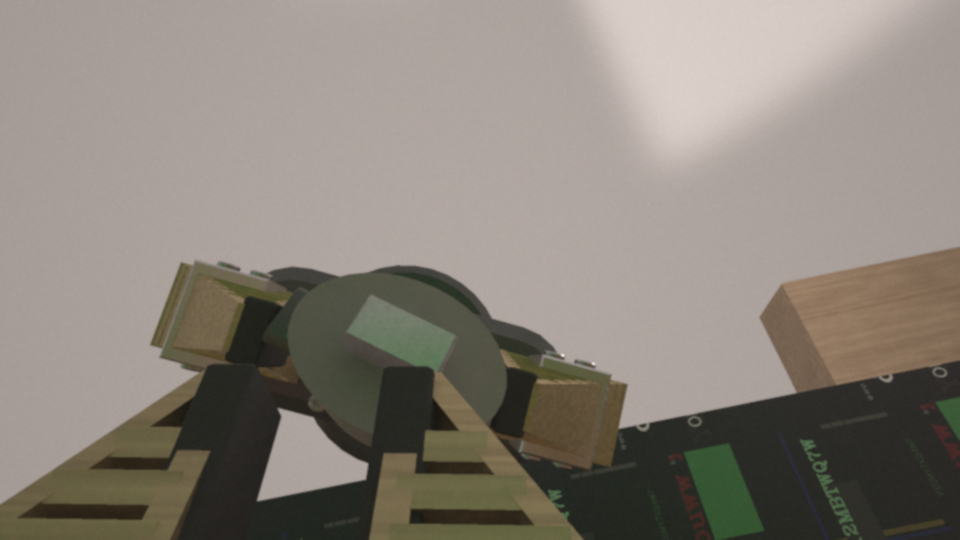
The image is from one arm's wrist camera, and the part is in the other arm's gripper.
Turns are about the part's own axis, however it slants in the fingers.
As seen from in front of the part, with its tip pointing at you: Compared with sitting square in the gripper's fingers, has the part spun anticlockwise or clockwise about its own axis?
clockwise
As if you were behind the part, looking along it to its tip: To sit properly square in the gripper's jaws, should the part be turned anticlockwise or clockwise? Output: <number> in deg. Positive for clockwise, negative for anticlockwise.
12
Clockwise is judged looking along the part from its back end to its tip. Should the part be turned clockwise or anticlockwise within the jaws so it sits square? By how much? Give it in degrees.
12° clockwise
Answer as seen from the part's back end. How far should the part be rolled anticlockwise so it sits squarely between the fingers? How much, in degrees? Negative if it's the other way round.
-12
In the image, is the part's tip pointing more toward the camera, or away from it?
toward
